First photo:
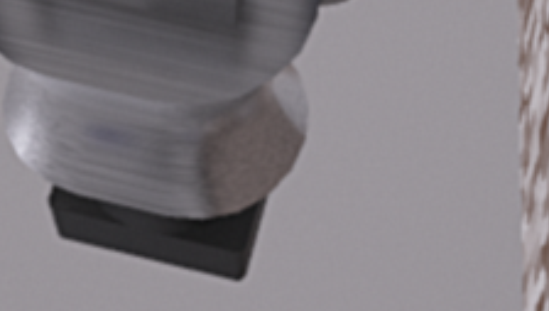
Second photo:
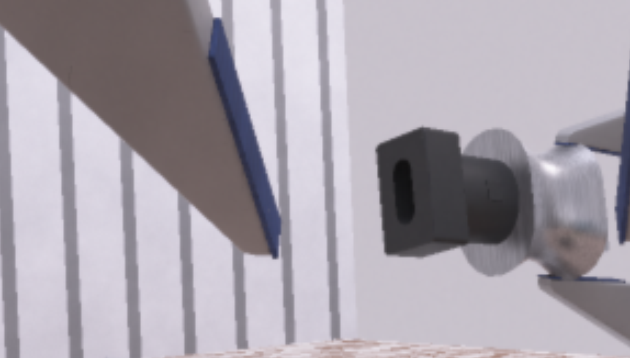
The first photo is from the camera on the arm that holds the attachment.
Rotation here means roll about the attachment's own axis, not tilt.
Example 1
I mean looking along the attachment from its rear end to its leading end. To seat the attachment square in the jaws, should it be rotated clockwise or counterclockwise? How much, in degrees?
Counterclockwise, 18°
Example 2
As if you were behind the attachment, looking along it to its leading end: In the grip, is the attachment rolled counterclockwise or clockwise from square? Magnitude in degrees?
Clockwise, 18°
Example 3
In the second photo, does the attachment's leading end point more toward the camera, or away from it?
Toward
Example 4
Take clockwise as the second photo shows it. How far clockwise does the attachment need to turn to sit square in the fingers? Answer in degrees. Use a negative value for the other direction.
18
